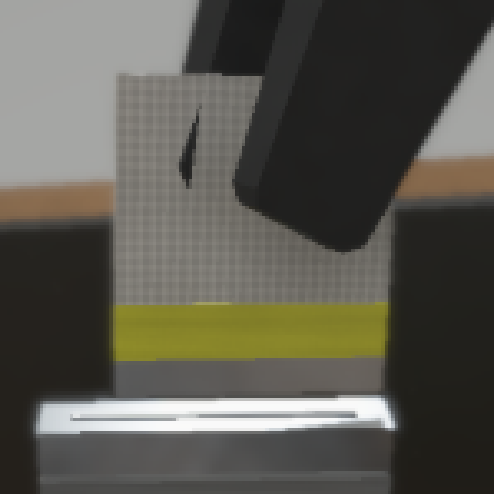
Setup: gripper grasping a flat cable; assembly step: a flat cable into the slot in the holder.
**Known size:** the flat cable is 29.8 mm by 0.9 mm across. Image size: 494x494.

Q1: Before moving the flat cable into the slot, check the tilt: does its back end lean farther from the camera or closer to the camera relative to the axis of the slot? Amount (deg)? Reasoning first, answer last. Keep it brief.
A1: If it were straight, the flat cable would be seen about 72° from end-on
It's seen about 75° from end-on
Its back end leans 75 - 72 = 3° farther from the camera, so its leading end points closer to the camera
Final answer: 3° farther
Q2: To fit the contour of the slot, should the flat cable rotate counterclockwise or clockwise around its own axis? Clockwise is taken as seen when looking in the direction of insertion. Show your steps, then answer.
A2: Across its leading end, its midline runs from (118, 396) to (377, 391)
Matched to the slot, that would run from (117, 391) to (381, 396)
So it's rolled about 9° counterclockwise
Final answer: clockwise
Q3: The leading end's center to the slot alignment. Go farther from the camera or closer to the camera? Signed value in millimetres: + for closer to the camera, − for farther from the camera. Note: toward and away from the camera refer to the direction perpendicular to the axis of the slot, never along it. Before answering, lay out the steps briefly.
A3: Leading end at (250, 393), slot at (214, 415)
Gap along the axis ≈ 2.5 mm
Pushed straight in, it lands at (250, 415)
Its miss has a component of 0.2 px farther from the camera
Scale that way ≈ 2.99 px/mm
Offset = 0.2 / 2.99 = 0.1 mm
Final answer: +0.1
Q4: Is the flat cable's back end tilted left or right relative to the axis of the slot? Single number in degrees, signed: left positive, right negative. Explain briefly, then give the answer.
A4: Leading end at (250, 393)
30 mm back along its center line: (260, 109)
If it were straight, that would be at (251, 111)
The difference has a component of 8.8 px right
At about 9.81 px/mm, that's 8.8 / 9.81 = 0.9 mm
Its back end leans asin(0.9 / 30) = 2° that way, so its leading end points left
Final answer: -2
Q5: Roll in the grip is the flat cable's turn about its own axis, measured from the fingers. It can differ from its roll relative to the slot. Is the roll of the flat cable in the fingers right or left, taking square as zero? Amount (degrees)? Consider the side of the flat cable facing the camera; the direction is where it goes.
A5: 27° left
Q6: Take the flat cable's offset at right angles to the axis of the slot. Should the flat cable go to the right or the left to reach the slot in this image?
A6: The left
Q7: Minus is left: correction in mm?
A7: -3.9 mm
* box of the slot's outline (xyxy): [72, 410, 356, 420]
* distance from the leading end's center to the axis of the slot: 3.9 mm
